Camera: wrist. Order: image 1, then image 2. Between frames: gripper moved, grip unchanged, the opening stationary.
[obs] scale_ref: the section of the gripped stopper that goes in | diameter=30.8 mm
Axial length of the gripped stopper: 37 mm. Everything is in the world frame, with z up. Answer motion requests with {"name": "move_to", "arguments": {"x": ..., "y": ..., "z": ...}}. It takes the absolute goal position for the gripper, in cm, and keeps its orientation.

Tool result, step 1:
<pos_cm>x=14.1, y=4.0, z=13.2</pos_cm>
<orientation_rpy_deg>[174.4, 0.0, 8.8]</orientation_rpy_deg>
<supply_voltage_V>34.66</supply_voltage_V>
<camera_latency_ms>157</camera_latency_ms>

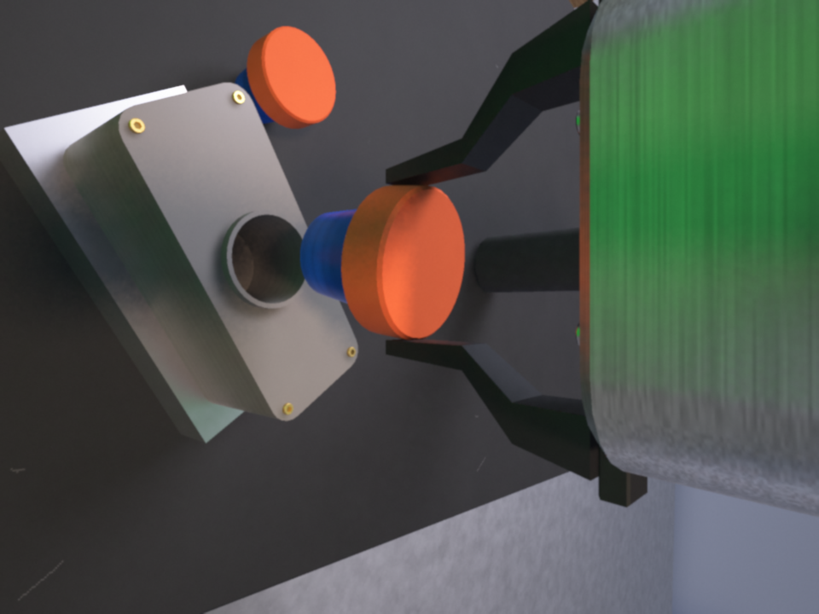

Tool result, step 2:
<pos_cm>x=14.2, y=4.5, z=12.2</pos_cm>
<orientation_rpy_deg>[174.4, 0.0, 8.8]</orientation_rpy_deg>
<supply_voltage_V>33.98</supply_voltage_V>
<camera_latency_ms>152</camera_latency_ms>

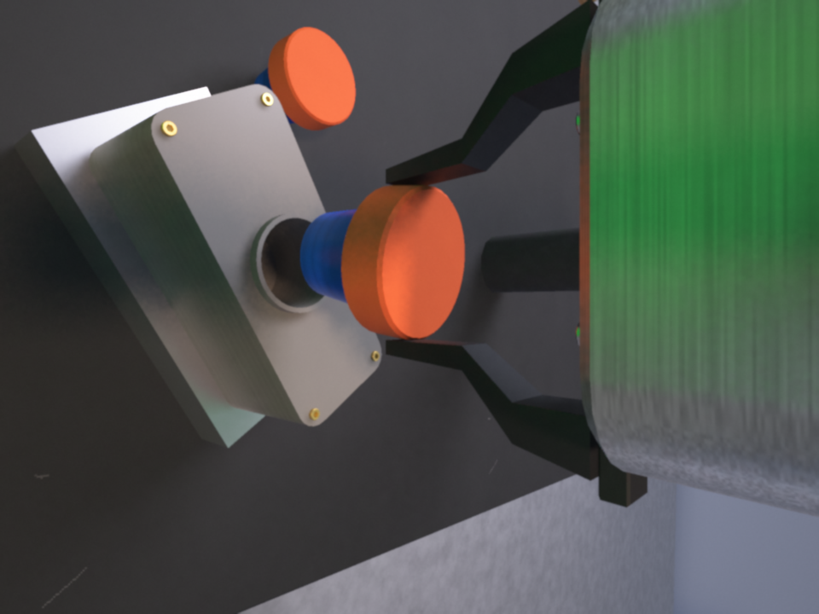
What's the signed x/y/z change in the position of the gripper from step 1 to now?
x=0.1, y=0.5, z=-1.0
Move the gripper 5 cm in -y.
{"name": "move_to", "arguments": {"x": 14.2, "y": -0.5, "z": 12.2}}
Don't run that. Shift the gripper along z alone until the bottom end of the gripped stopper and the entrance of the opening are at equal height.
{"name": "move_to", "arguments": {"x": 14.2, "y": 4.5, "z": 10.3}}
